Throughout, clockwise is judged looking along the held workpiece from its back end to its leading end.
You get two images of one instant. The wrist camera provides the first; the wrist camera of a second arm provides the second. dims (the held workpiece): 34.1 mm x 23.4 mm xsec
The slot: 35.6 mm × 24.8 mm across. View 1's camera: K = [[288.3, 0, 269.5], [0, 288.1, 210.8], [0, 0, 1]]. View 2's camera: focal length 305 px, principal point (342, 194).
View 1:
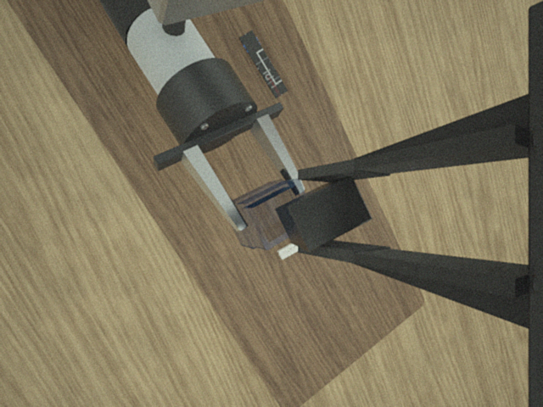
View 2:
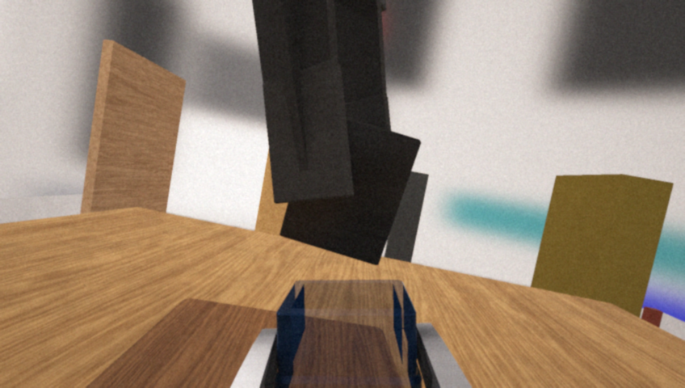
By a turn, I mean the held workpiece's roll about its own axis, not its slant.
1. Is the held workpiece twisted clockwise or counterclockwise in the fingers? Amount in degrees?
counterclockwise, 26 degrees

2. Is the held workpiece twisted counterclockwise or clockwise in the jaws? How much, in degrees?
counterclockwise, 26 degrees
